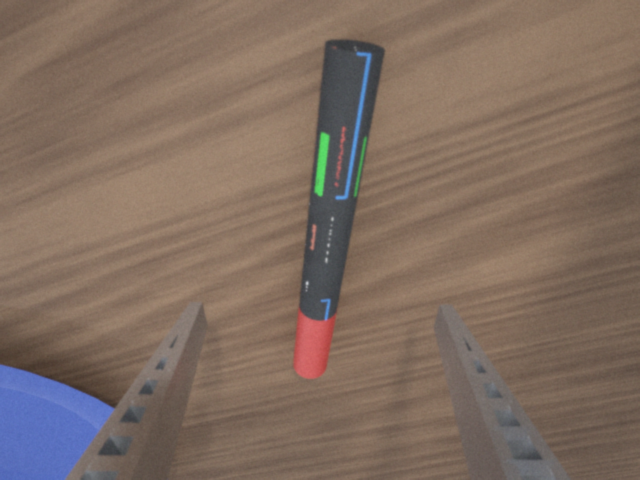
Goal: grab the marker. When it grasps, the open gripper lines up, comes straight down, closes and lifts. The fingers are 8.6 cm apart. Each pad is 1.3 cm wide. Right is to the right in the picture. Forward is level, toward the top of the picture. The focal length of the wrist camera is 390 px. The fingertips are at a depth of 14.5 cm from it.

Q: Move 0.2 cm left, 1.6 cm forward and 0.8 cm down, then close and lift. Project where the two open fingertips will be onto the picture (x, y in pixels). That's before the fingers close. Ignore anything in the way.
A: (198, 267) and (435, 269)

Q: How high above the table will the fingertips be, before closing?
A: 1.5 cm

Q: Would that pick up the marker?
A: No.
